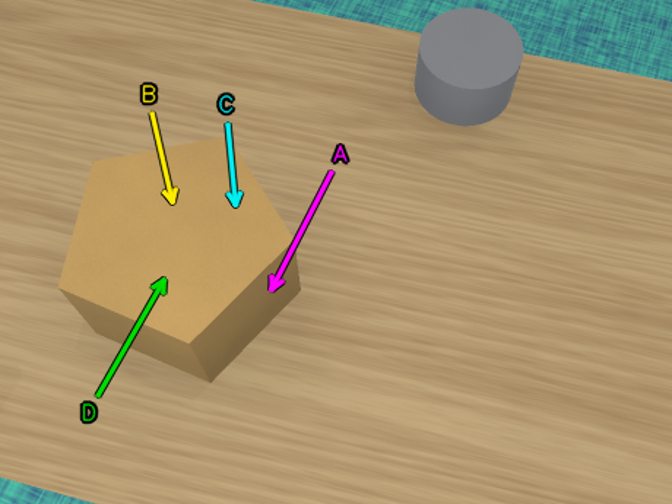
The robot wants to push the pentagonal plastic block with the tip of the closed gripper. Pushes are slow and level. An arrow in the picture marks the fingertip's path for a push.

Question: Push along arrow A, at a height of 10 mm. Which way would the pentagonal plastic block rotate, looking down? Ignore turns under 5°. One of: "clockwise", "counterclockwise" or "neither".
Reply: clockwise
